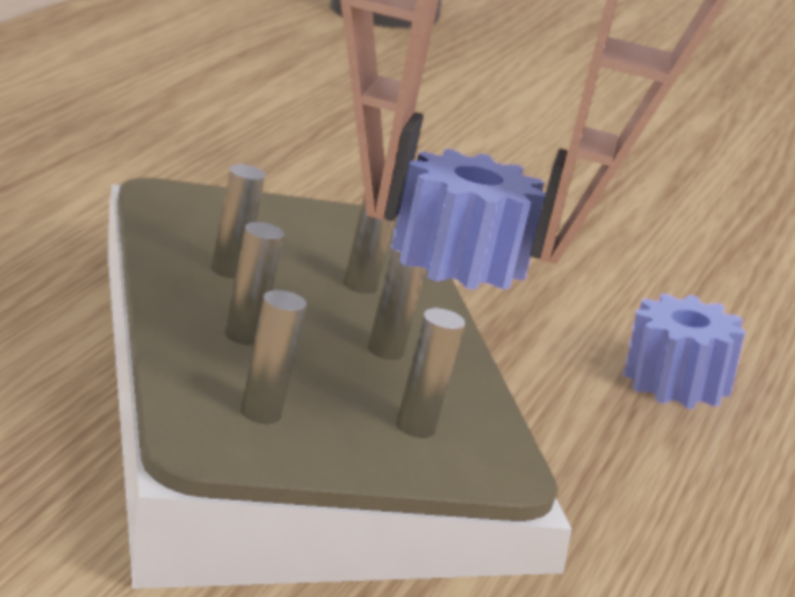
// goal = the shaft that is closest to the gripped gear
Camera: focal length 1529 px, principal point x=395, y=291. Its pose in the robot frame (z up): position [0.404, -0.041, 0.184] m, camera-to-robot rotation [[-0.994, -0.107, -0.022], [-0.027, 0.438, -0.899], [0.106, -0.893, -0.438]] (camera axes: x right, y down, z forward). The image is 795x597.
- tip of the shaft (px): x=444, y=318
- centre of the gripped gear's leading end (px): x=459, y=259
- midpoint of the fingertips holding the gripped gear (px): x=466, y=229
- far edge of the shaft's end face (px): x=446, y=310
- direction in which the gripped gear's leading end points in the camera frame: [-0.19, 0.89, 0.40]
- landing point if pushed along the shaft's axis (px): x=443, y=319
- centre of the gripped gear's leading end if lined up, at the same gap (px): x=460, y=258
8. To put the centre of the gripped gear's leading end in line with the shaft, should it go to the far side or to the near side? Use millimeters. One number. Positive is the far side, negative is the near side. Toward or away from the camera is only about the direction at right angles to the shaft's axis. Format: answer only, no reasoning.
0.7
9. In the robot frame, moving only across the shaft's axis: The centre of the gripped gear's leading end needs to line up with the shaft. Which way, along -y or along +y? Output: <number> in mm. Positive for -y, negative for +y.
0.7
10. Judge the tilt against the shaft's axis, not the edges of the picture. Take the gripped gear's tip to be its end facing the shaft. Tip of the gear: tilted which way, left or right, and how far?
2° to the right
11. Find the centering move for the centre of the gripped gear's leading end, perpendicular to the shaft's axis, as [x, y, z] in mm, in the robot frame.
[-0.2, -0.7, 0.0]
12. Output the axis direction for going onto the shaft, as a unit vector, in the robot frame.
[0.12, 0.03, -0.99]
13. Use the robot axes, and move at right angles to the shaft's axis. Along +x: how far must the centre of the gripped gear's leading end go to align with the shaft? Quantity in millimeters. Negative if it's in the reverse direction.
-0.2
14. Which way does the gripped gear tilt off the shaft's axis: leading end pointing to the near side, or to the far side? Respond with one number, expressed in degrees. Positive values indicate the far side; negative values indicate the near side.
0
